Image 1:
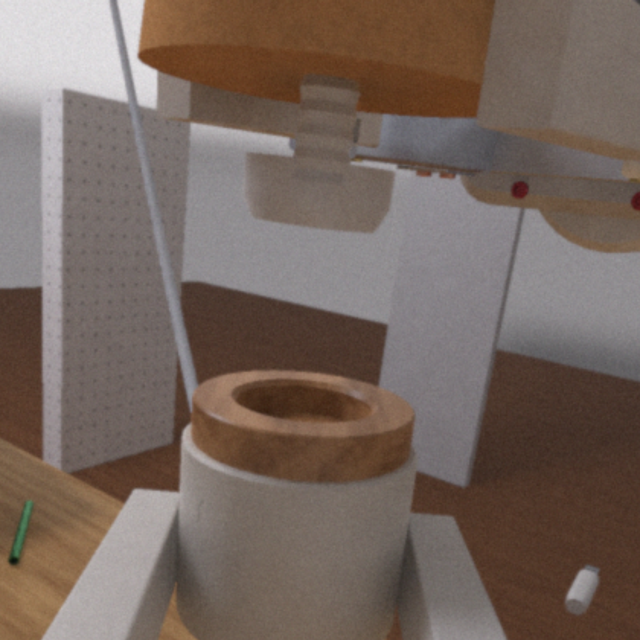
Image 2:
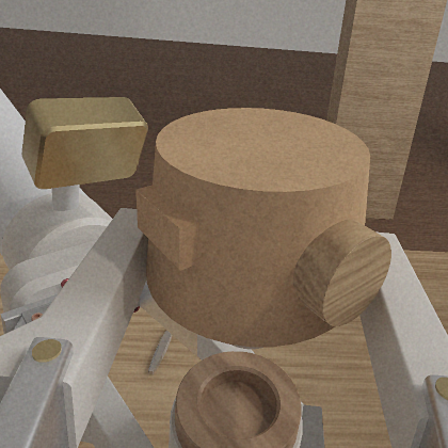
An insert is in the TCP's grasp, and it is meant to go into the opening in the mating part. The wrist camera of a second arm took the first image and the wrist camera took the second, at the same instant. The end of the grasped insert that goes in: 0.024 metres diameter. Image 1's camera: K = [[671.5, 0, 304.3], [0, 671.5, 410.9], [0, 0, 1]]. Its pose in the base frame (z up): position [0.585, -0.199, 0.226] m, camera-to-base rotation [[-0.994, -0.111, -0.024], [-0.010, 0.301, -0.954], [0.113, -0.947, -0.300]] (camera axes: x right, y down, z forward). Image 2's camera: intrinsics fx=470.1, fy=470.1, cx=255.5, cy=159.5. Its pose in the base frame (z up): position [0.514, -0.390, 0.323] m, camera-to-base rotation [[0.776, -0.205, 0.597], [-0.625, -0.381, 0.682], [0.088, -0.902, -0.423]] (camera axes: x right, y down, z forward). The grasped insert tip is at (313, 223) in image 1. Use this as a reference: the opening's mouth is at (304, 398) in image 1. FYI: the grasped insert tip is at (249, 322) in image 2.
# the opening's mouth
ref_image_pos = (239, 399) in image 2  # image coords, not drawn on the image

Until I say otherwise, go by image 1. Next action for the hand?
Move the insert 1.3 mm right and 1.4 mm away from the camera. Then guide it straight in.
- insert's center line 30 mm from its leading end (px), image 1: (338, 17)
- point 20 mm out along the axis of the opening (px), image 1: (315, 286)
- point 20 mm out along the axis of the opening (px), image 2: (245, 352)
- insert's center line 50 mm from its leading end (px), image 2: (261, 168)
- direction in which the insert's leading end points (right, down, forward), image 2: [-0.07, 0.91, 0.41]
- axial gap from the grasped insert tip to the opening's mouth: 30.3 mm
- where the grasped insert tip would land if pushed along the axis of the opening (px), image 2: (239, 394)
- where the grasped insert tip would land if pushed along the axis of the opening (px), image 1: (297, 400)

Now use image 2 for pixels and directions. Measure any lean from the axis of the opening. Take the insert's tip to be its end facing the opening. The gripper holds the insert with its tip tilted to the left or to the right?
The tip is tilted to the right.

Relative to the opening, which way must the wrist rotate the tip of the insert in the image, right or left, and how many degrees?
Left, 2 degrees
